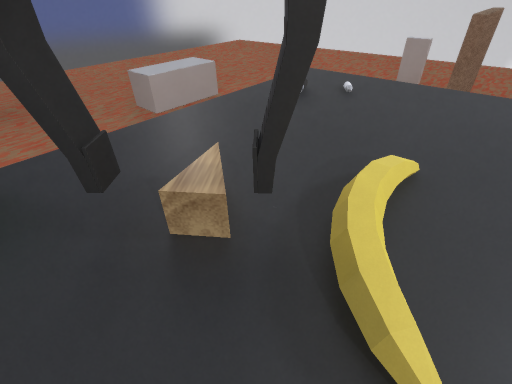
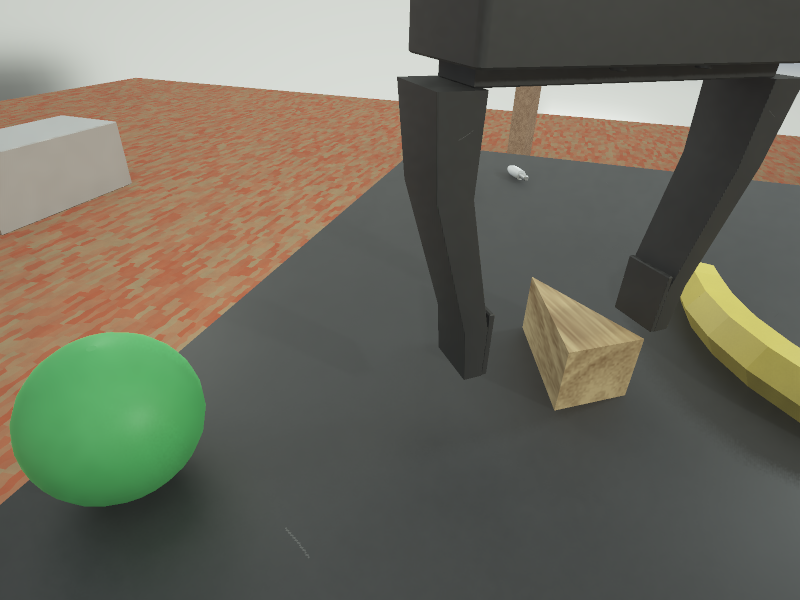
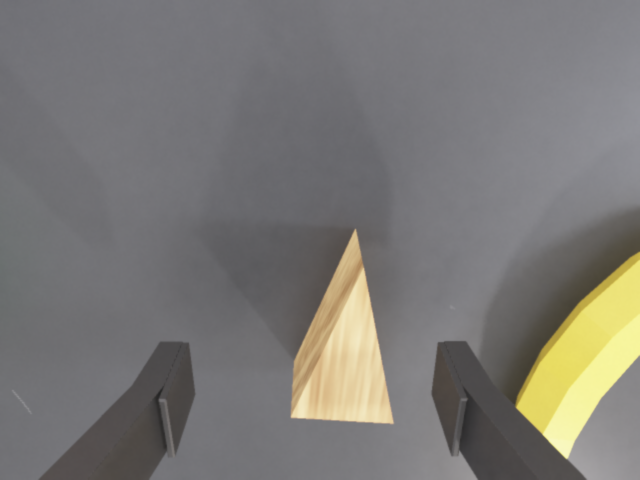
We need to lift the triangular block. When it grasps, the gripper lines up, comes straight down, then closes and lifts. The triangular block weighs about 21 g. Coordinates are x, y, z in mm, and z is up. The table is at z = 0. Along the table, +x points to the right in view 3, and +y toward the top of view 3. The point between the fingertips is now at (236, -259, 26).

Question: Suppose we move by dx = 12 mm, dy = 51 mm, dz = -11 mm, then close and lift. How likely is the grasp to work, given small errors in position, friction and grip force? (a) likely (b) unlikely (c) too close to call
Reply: a

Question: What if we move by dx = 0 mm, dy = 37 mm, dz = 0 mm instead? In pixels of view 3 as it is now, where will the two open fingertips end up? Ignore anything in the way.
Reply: (180, 275) and (445, 275)
